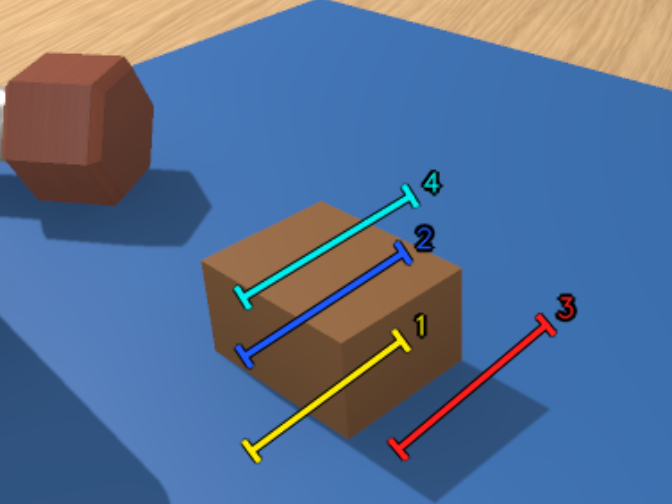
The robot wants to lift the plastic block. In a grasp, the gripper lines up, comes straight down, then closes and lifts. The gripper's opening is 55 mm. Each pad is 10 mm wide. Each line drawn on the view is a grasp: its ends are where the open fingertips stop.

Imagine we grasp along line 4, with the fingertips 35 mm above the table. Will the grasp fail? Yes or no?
Yes
